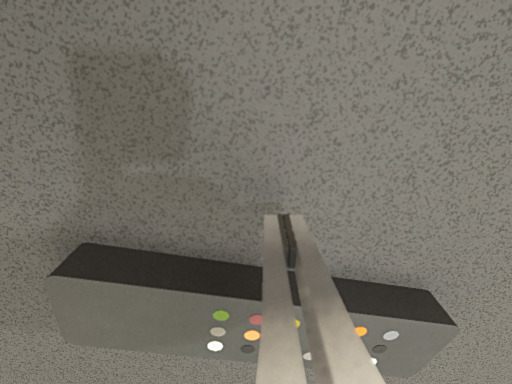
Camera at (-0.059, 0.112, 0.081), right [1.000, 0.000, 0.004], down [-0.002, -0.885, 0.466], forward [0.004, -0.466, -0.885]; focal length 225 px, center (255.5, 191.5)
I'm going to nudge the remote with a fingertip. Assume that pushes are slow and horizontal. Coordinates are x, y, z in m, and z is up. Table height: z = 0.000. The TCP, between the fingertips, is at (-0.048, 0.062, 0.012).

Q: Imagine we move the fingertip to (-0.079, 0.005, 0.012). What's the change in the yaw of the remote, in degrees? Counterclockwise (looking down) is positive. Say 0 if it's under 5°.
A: 19

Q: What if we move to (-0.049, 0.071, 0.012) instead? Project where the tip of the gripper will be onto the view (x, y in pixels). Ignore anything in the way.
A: (280, 203)

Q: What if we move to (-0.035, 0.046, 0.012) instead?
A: (313, 255)

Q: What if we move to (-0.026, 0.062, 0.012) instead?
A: (340, 222)
